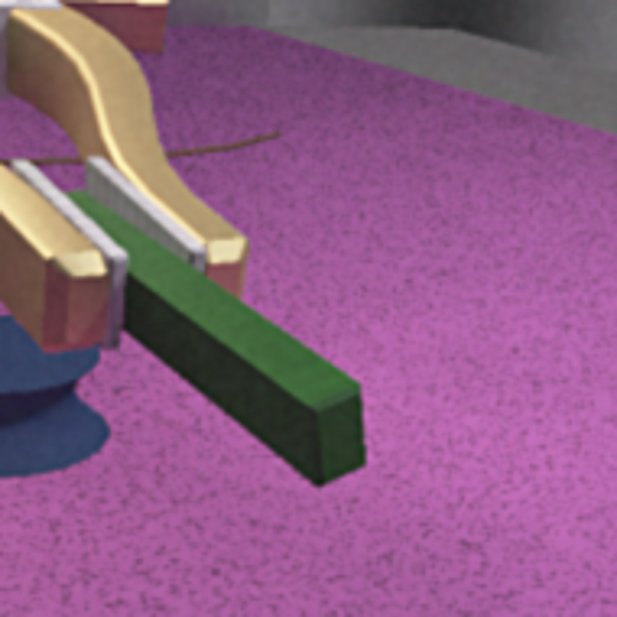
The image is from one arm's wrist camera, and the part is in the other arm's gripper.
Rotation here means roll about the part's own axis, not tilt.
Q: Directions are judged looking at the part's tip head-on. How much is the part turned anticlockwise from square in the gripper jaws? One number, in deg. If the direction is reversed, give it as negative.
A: 14
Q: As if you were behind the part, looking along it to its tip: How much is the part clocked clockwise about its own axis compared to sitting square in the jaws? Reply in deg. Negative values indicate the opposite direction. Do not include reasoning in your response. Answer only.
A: 14
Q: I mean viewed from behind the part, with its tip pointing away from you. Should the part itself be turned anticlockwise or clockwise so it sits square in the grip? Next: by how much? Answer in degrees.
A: 14 deg anticlockwise
